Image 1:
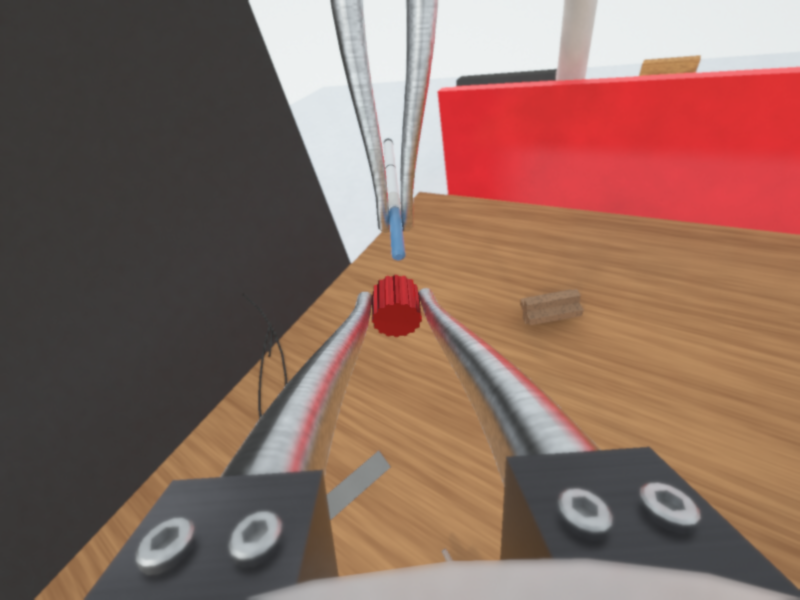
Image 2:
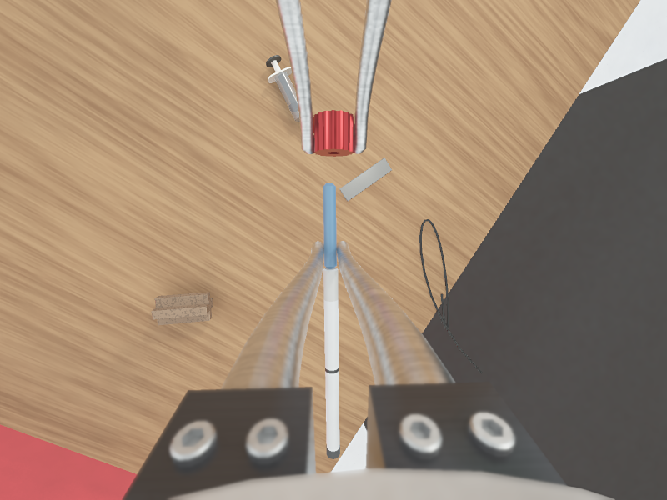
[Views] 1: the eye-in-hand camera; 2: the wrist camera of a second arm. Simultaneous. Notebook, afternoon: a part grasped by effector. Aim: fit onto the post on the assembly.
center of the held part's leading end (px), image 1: [395, 292]
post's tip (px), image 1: [398, 257]
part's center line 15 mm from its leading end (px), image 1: [396, 318]
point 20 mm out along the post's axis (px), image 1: [401, 286]
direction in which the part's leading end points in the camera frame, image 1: [-0.05, -0.69, 0.73]
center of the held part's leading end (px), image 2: [333, 153]
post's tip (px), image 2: [329, 183]
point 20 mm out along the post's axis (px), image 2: [328, 139]
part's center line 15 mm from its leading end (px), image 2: [333, 120]
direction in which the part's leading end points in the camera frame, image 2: [0.00, 0.99, 0.15]
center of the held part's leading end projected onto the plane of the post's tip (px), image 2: [334, 184]
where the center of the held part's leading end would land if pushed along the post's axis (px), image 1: [393, 270]
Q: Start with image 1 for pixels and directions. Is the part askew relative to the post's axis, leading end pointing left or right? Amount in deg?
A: right, 1°
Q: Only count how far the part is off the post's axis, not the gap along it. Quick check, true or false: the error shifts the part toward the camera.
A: False
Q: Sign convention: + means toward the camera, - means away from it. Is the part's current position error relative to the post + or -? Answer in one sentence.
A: The error is -.
